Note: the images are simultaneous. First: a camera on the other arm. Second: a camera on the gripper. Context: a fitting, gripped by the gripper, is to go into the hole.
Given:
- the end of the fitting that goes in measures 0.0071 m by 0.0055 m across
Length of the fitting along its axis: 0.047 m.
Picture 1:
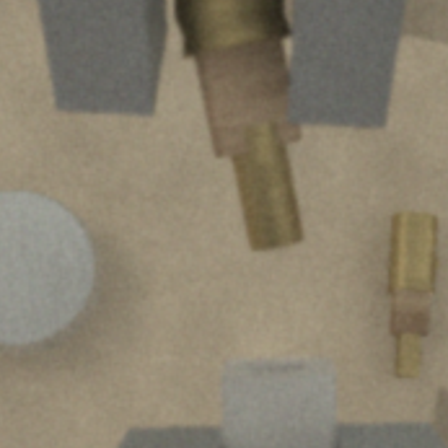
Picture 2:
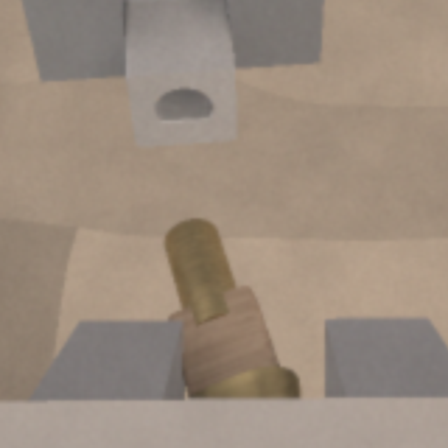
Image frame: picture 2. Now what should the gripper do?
Swing the fitting's tail end 10.1 degrees to the left and 5.3 degrees away from the viewer, pivoting on its tip. Twist it 14.2 degrees clockwise, as seen from its tail end. Move the fitting 8 mm toward the viewer. Then push it straight in.
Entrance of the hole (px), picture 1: (277, 366)
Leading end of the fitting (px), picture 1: (277, 244)
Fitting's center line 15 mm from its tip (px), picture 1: (253, 126)
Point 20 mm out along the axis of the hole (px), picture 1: (274, 199)
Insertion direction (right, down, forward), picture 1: [0.02, 0.99, 0.14]
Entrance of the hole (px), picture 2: (183, 109)
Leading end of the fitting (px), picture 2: (190, 236)
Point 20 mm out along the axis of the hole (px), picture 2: (192, 237)
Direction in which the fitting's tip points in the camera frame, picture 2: [-0.26, -0.72, 0.64]
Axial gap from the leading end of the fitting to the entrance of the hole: 14 mm
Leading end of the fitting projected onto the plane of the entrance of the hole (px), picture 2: (185, 149)
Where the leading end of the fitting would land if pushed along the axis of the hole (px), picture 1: (279, 356)
